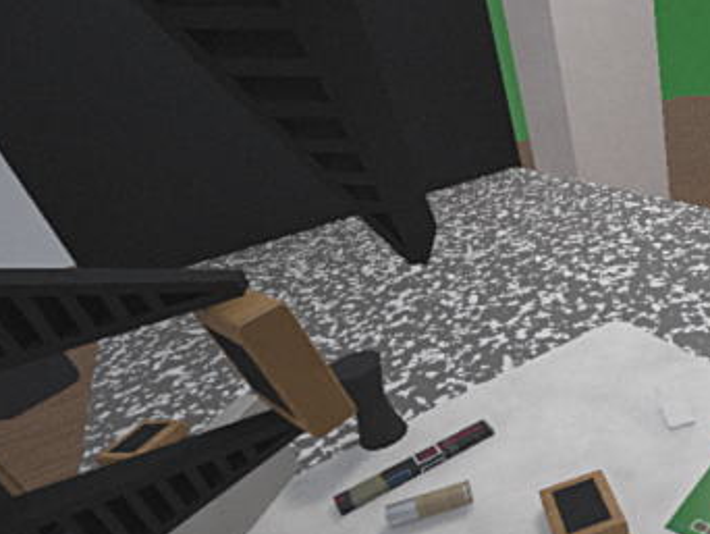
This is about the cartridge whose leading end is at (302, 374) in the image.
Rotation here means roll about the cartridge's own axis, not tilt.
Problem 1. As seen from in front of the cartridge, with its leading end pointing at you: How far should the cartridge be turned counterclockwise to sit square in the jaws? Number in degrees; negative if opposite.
-6

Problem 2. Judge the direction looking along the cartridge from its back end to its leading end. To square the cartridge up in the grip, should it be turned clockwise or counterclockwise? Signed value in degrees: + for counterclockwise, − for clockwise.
6

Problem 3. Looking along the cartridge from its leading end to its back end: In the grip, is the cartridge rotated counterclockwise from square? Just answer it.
Yes
